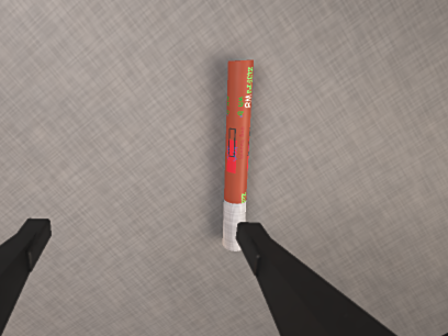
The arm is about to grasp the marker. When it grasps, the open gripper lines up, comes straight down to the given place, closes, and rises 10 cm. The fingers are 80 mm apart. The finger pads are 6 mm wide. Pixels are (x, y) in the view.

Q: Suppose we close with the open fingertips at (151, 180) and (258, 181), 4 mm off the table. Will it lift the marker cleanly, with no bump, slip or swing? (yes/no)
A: yes
